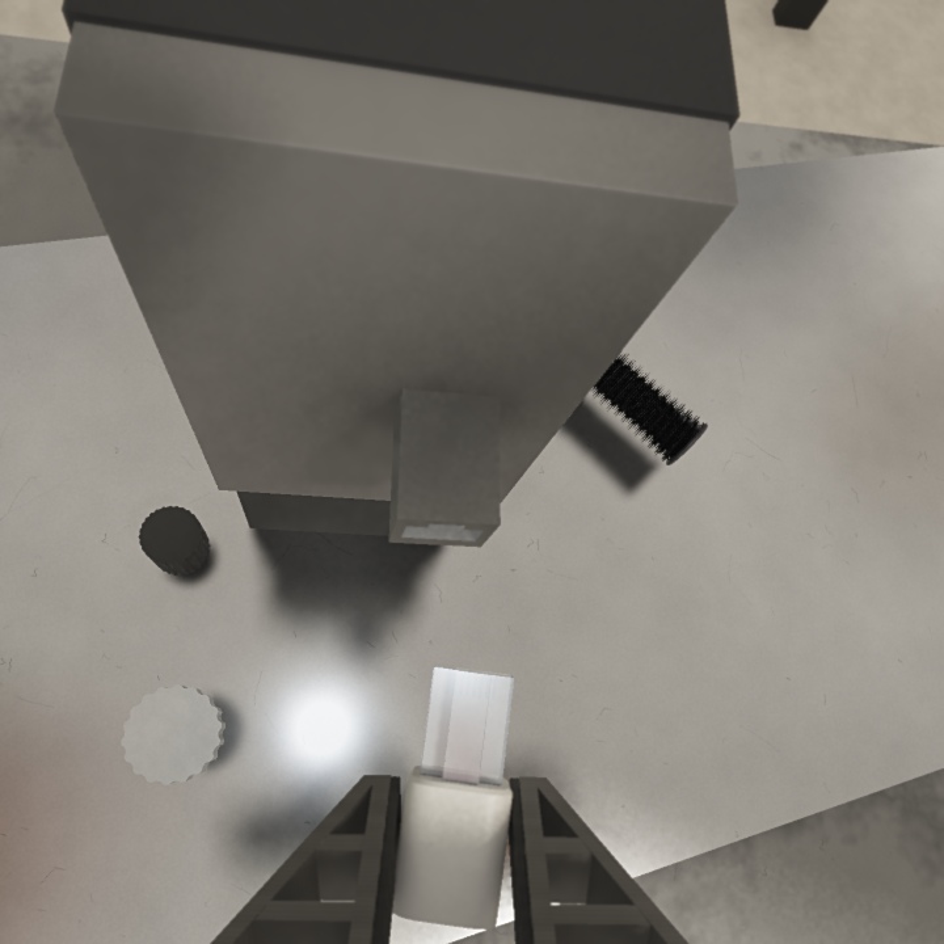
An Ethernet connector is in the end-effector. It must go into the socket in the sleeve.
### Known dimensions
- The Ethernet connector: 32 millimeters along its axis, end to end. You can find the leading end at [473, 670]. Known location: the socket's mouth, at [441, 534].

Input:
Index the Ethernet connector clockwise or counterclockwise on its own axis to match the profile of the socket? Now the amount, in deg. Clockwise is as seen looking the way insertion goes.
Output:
clockwise, 9°

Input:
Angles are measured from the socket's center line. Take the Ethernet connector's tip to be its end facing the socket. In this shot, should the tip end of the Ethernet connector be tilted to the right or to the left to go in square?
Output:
It should be tilted to the left.

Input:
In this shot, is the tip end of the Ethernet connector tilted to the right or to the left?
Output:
It's tilted to the right.

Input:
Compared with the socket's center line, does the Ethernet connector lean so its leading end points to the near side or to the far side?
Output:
near side

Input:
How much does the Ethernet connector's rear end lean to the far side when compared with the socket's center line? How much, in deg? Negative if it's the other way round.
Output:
6

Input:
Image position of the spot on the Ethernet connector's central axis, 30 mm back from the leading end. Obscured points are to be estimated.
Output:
[446, 890]

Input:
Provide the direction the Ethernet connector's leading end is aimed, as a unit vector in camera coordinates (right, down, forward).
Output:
[0.13, -0.97, 0.22]

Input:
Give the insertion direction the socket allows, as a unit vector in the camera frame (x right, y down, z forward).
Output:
[0.01, -0.95, 0.31]

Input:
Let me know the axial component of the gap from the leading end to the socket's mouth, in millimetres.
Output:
20.7 mm

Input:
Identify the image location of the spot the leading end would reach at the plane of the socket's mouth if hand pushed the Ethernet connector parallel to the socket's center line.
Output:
[474, 534]

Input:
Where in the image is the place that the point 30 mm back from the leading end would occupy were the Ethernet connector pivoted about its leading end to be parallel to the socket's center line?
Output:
[471, 897]

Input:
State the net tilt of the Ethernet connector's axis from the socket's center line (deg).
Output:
9°

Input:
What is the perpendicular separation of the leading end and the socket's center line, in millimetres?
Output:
5.2 mm
